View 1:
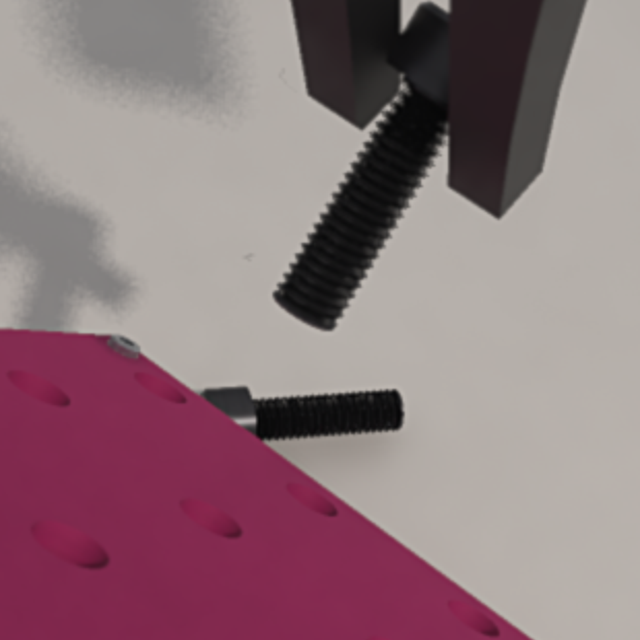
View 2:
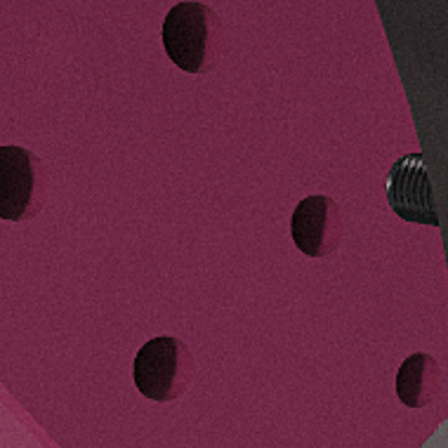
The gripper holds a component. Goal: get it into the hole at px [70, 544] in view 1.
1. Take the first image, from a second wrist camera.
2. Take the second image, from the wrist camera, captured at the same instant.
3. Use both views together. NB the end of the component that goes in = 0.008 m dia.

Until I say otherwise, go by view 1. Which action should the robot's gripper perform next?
Swing the component's back end 2 deg away from the camera, pivoting on its tip. Move the component 8.4 mm left and 16.2 mm towards the camera. Then slide it straight in.

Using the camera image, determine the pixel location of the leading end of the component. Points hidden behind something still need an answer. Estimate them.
[302, 313]

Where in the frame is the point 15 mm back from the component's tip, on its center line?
[373, 196]

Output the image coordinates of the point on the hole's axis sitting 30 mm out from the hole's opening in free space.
[218, 290]

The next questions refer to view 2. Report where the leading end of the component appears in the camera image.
[412, 187]

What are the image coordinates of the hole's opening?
[194, 37]

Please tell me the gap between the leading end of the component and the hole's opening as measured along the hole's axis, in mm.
29.1

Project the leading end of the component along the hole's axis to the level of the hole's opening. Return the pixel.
[271, 167]

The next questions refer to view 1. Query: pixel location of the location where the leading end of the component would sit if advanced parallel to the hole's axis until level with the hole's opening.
[172, 530]
